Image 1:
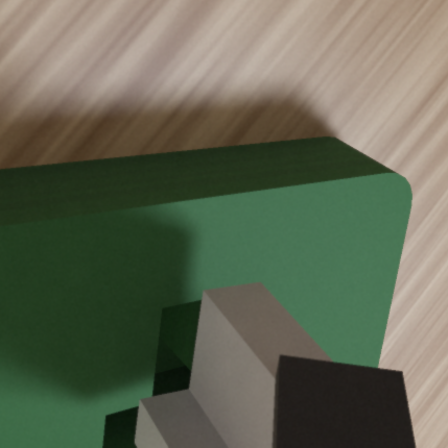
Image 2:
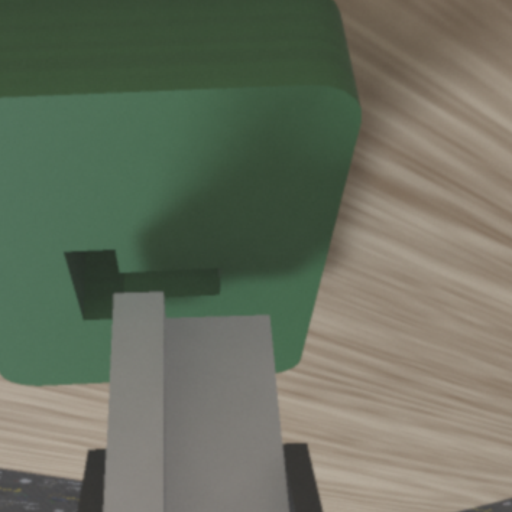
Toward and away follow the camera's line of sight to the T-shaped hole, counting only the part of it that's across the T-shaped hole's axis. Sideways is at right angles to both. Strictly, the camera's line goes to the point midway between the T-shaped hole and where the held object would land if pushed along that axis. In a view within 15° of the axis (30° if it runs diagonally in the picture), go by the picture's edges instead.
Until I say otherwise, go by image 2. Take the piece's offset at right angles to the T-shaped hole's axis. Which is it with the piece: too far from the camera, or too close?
Too far from the camera, 0.9 mm.
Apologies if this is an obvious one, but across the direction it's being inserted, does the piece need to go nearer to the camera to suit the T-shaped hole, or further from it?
nearer
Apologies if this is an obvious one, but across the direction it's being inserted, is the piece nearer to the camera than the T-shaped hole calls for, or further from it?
further
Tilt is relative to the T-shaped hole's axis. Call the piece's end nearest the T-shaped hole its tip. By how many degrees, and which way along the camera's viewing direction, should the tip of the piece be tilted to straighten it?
6° toward the camera
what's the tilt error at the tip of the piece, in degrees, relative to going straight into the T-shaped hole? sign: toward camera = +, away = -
-6°
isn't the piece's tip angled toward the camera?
no
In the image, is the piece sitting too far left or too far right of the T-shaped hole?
Right
